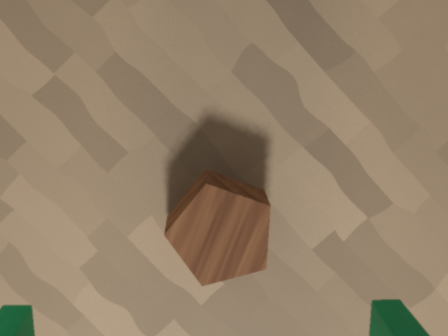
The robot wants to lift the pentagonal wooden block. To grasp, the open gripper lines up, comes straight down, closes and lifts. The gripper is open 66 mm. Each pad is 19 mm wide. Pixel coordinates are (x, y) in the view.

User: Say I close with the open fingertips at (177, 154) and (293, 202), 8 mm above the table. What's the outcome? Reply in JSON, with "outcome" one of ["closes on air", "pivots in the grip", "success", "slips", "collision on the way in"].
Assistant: {"outcome": "success"}
